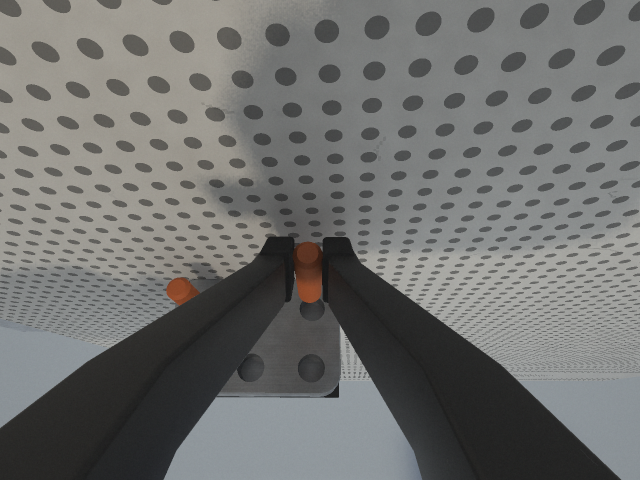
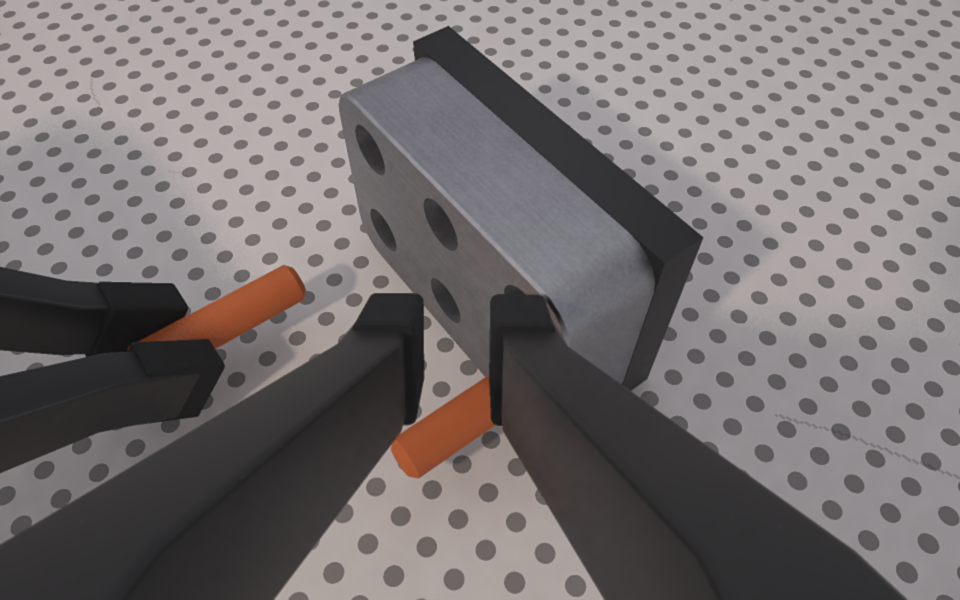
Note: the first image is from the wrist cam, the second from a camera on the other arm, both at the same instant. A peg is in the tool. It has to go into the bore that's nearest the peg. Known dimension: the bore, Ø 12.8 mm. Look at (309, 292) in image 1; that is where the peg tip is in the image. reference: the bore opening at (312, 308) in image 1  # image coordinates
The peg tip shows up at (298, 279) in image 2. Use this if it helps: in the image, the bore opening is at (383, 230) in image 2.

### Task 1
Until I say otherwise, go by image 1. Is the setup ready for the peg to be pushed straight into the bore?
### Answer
Yes. It's lined up and straight, so guide it straight in.
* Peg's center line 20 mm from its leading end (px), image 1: (308, 277)
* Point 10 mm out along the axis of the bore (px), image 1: (312, 303)
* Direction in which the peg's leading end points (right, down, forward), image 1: [-0.01, 0.43, 0.90]
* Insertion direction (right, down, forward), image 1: [-0.01, 0.44, 0.90]
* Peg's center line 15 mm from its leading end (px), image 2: (244, 308)
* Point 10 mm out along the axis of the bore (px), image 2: (350, 247)
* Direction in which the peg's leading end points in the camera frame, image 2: [0.80, -0.49, 0.35]
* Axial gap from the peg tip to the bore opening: 25.8 mm
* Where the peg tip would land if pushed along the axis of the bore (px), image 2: (385, 232)
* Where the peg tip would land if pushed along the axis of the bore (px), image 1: (310, 308)
